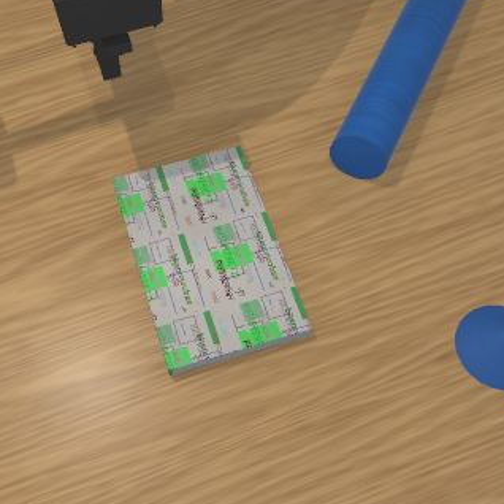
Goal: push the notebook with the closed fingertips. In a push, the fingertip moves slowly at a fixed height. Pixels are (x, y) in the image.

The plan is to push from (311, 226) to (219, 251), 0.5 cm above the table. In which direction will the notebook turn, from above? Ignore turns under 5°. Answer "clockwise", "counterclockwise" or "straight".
straight
